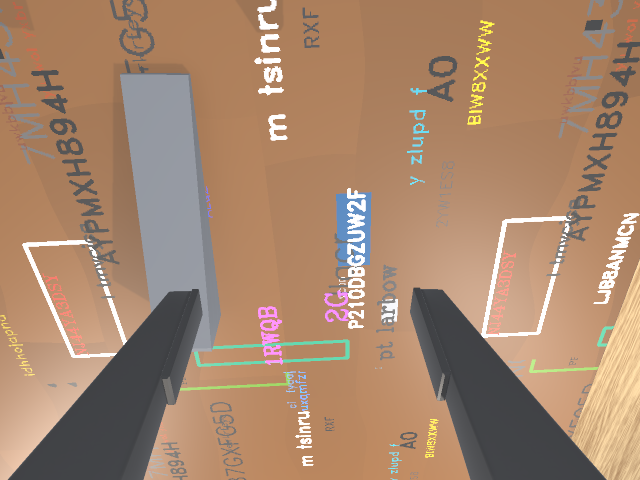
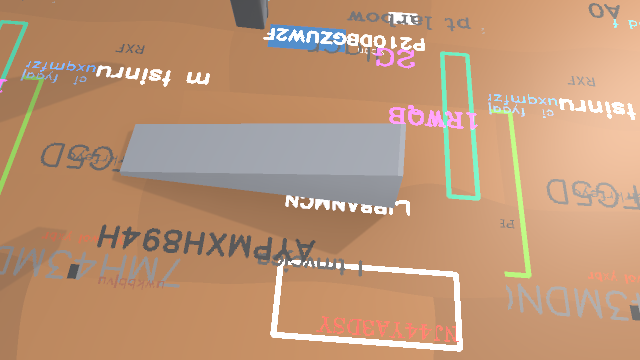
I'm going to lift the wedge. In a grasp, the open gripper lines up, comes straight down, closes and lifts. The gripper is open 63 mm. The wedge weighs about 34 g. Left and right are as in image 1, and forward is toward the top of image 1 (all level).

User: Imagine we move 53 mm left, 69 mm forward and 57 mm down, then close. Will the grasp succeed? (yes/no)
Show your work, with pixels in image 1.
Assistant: Open fingertips: (42, 26) and (237, 28)
Their height above the table: 7 mm
Way in: clear.
Between the pads: nothing. They close 33 mm to the side of it.
Answer: no

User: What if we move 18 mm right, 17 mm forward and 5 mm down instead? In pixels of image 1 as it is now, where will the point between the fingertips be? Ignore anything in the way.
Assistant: (367, 241)

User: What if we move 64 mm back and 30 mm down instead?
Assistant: (308, 374)

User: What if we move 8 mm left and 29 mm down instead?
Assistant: (283, 249)

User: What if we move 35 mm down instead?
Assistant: (306, 241)

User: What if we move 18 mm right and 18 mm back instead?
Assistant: (364, 344)

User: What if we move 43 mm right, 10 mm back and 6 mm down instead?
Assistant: (438, 310)

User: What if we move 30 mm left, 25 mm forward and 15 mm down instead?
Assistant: (205, 204)

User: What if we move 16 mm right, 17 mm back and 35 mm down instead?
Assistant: (349, 279)
